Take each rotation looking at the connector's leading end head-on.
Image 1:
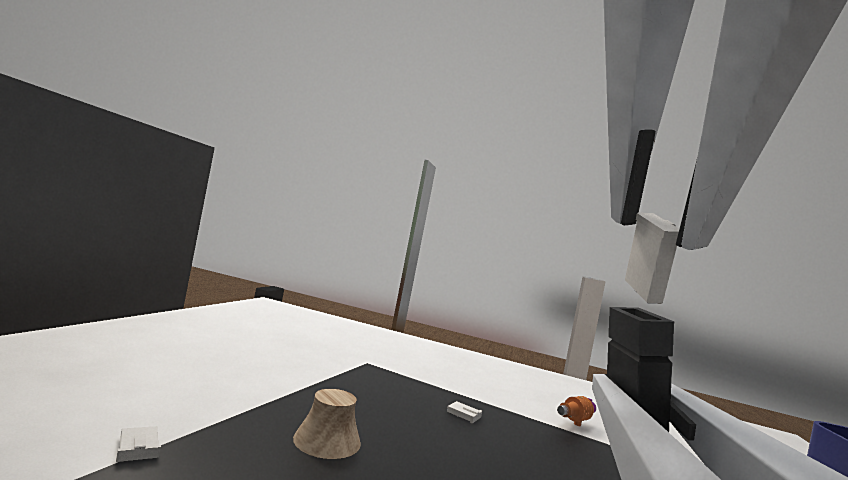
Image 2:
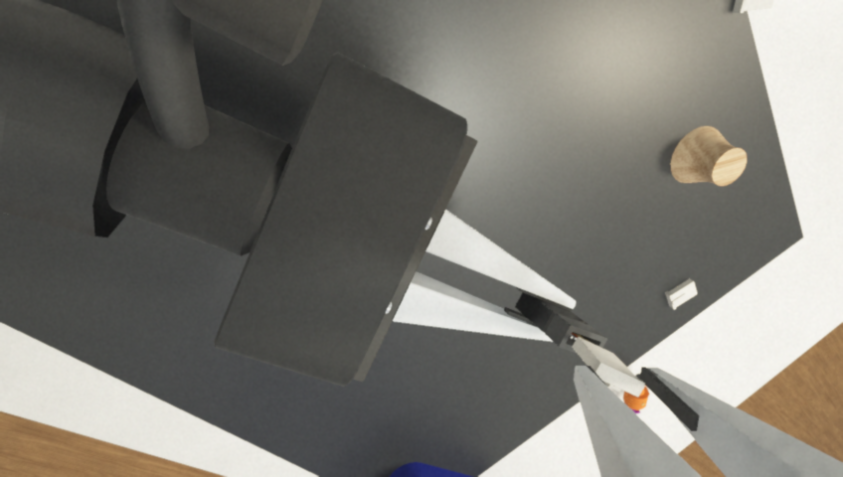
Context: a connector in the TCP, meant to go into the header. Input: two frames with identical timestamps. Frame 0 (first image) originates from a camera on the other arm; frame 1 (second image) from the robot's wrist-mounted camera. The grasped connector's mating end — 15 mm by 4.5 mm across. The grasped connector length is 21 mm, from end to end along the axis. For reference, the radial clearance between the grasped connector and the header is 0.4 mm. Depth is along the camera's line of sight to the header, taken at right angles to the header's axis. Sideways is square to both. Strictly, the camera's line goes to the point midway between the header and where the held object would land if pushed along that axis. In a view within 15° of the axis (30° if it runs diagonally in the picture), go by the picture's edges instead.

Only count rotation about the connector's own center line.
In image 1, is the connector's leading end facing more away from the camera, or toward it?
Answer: Away
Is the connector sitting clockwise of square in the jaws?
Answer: No
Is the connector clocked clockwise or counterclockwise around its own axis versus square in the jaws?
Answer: Counterclockwise
